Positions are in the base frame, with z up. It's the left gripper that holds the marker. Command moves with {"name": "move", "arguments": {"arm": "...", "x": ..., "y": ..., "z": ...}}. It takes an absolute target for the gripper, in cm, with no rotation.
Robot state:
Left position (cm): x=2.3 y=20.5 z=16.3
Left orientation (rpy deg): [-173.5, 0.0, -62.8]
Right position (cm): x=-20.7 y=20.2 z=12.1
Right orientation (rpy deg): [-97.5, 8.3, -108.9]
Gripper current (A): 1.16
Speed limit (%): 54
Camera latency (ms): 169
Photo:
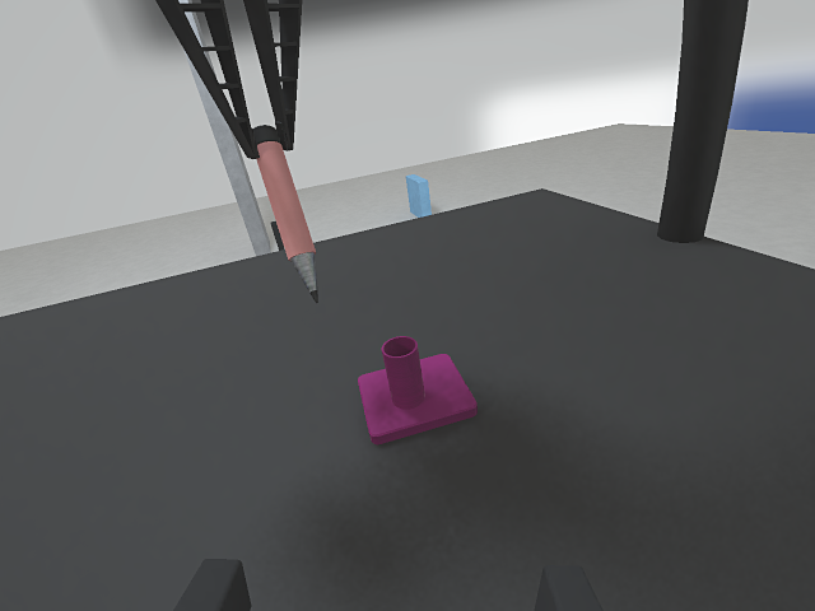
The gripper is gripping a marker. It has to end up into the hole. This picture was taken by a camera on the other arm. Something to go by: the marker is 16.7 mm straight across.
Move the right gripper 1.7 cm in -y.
{"name": "move", "arguments": {"arm": "right", "x": -20.7, "y": 18.5, "z": 12.1}}
